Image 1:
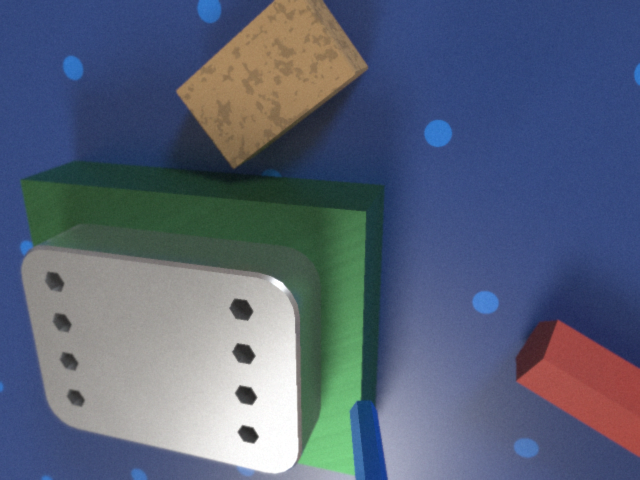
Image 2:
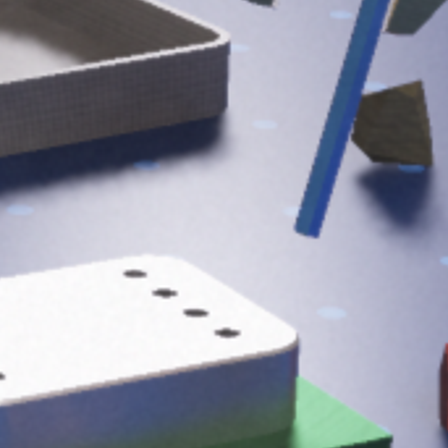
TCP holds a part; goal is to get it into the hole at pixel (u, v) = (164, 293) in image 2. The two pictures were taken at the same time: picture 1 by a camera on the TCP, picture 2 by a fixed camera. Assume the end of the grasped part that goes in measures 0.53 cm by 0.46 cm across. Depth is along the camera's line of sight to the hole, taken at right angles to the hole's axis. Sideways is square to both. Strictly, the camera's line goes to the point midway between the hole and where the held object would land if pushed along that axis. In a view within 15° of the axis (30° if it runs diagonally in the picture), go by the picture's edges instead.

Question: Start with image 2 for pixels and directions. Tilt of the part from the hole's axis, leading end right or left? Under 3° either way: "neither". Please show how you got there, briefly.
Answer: Leading end at (305, 234)
30 mm back along its center line: (352, 78)
If it were straight, that would be at (314, 78)
The difference has a component of 38.8 px right
At about 5.52 px/mm, that's 38.8 / 5.52 = 7.0 mm
Its rear end leans asin(7.0 / 30) = 13° that way, so its leading end points left
Answer: Left

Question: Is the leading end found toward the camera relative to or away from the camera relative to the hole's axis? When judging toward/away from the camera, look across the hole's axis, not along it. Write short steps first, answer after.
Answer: Image 2: leading end at (305, 234), hole at (164, 293)
Image 1: leading end at (363, 409), hole at (243, 353)
Let g be the gap along the axis, d the offset away from image 2's camera, and s the offset to the right in image 2
s ≈ 25.1 mm
In image 2 it looks 11.9 mm out along the axis: 0.93 g + 0.36 d - 0.01 s = 11.9
In image 1 it looks -5.5 mm out along the axis: 0.65 g - 0.76 d - 0.02 s = -5.5
Solving: g = 7.9 mm, d = 13.3 mm
Answer: Away

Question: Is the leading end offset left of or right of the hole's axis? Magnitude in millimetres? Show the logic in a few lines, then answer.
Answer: Leading end at (305, 234), hole at (164, 293)
Gap along the axis ≈ 7.9 mm
Pushed straight in, it lands at (303, 274)
Its miss has a component of 137.5 px right
Scale that way ≈ 5.47 px/mm
Offset = 137.5 / 5.47 = 25.1 mm
Answer: 25.1 mm right

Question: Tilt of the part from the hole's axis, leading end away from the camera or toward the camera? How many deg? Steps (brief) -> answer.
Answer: If it were straight, the part would be seen about 70° from end-on
It's seen about 81° from end-on
Its rear end leans 81 - 70 = 11° away from the camera, so its leading end points toward the camera
Answer: 11° toward
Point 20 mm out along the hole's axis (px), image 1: (200, 410)
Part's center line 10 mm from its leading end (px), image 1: (367, 444)
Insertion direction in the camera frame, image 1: [0.29, -0.35, 0.89]
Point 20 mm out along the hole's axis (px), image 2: (169, 189)
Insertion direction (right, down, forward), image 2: [-0.03, 0.93, 0.37]
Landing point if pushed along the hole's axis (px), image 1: (371, 386)

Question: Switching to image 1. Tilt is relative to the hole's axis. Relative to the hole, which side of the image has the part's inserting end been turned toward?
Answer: Left
